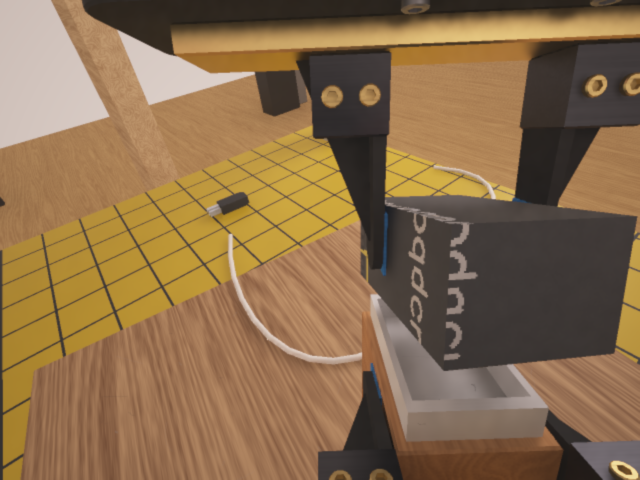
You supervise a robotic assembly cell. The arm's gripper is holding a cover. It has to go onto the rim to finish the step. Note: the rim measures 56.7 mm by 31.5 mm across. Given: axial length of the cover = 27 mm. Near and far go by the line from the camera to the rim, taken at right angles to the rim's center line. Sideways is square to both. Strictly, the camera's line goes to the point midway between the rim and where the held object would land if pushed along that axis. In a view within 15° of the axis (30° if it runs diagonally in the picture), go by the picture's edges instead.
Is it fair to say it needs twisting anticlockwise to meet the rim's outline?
No
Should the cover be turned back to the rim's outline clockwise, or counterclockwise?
clockwise
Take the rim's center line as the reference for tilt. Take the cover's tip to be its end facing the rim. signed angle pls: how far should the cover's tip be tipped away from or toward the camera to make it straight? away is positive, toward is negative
+7°
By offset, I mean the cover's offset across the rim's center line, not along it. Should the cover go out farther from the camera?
Yes
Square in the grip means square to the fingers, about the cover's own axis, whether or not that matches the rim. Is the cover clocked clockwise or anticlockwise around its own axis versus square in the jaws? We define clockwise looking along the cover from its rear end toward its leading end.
Anticlockwise
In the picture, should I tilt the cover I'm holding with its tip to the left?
Yes
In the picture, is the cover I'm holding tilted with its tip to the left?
No
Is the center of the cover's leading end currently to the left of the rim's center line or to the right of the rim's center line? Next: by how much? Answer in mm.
Right, 3.0 mm
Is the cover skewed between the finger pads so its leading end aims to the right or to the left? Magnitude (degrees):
Left, 1°
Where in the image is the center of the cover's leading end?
(450, 303)
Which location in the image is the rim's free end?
(436, 336)
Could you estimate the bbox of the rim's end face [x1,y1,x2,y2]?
[370, 291, 548, 412]
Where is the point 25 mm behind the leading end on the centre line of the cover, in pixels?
(455, 213)
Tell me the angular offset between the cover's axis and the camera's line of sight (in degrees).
69°
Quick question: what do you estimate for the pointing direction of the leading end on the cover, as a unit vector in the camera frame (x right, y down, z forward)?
[0.02, 0.98, 0.20]
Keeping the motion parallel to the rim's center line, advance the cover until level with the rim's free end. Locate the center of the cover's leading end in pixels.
(446, 345)
